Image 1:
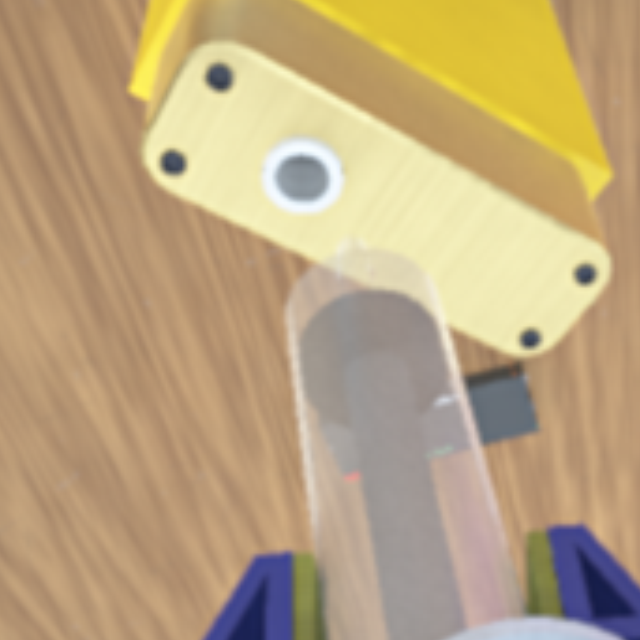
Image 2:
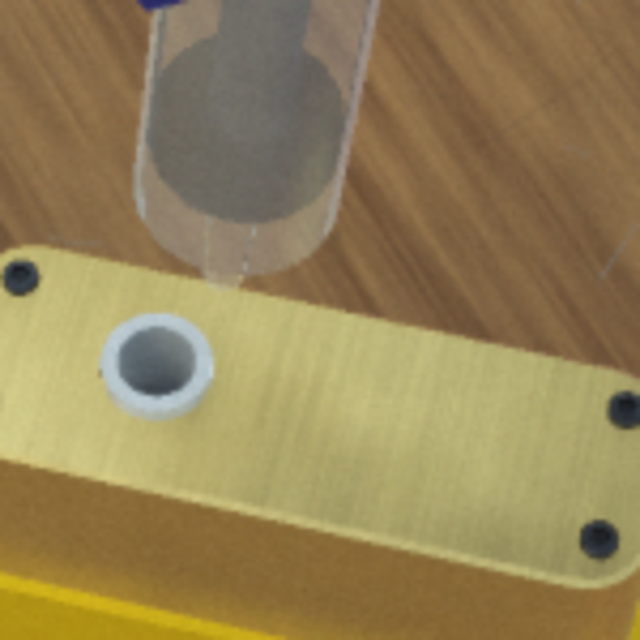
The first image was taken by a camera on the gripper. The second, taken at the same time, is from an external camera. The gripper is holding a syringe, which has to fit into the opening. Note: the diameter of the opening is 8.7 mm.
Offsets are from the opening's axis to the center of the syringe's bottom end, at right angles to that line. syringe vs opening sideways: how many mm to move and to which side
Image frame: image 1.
6.9 mm, left
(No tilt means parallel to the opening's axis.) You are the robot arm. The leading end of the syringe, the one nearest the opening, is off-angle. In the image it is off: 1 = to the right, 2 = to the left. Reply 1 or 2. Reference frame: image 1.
2
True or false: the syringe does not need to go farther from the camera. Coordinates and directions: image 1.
True
